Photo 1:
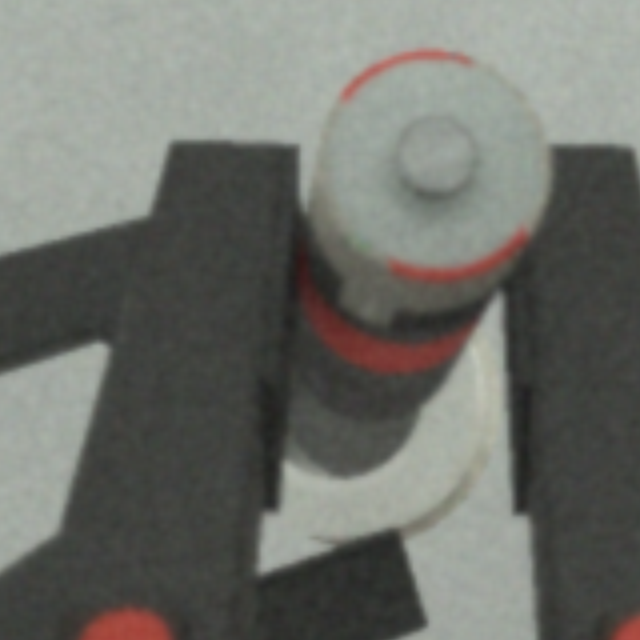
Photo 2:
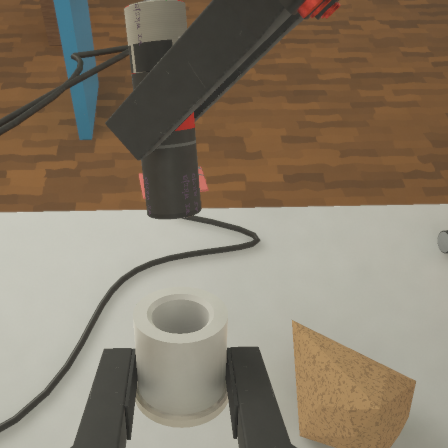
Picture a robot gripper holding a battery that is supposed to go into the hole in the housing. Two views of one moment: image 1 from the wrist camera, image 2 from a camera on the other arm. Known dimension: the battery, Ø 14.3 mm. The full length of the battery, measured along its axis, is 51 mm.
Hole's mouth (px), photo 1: (337, 387)
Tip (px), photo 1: (373, 332)
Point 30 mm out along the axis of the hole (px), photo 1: (299, 370)
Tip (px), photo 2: (174, 213)
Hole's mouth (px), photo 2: (180, 312)
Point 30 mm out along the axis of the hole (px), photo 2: (178, 214)
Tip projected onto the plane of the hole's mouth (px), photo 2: (176, 299)
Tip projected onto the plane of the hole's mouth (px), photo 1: (398, 353)
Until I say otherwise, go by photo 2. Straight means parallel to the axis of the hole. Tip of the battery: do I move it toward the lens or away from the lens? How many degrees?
Away from the lens, 11°
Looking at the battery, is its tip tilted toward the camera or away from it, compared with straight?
toward
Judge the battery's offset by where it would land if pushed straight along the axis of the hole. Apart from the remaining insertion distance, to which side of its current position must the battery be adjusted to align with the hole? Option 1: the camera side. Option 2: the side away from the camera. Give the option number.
1
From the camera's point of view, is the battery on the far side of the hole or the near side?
The far side
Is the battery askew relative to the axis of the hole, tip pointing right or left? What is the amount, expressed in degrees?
Right, 4°
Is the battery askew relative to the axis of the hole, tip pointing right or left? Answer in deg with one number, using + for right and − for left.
+4
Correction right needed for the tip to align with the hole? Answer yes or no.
Yes
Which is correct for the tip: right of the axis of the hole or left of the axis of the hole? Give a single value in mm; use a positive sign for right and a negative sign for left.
-1
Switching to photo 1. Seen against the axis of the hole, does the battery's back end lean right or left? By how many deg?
Right, 9°
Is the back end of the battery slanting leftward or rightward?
It slants rightward.
